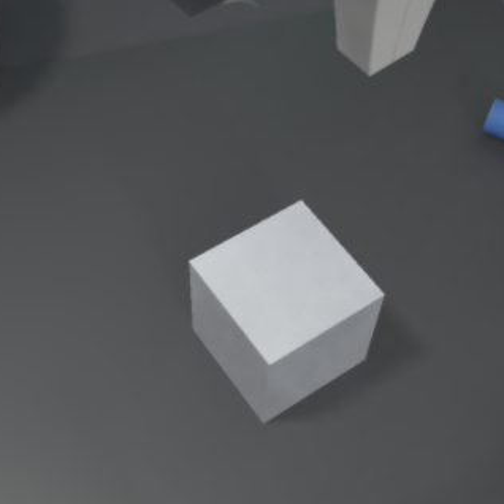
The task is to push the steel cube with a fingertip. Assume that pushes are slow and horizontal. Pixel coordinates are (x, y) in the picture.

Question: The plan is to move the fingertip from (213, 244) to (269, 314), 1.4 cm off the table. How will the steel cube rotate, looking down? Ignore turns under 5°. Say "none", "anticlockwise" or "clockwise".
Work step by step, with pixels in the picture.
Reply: In the picture, it goes mostly down.
The center of mass is at (282, 313). Projected to the push's height, it's at (280, 328).
The push's line passes through the center of mass.
Pushing down, through the center of mass, slides it with almost no turn.
Answer: none
